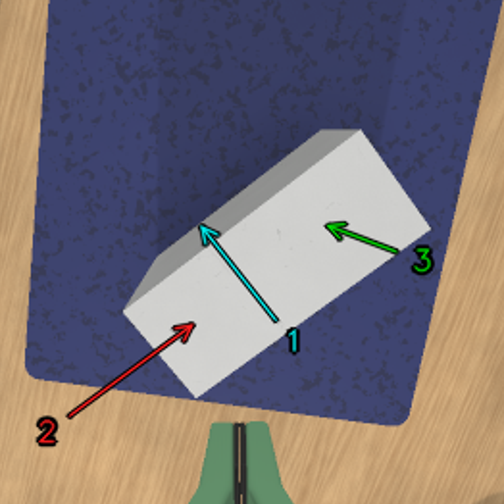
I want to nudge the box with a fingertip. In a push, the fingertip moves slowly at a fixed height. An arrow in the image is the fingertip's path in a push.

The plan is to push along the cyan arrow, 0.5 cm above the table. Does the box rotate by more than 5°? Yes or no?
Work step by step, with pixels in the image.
The push goes from (275, 320) to (202, 227).
In the image, it goes mostly up.
The center of mass is at (266, 245). Projected to the push's height, it's at (262, 229).
The push's line passes left of the center of mass.
Pushing up, left of the center of mass, turns it clockwise.
Answer: Yes
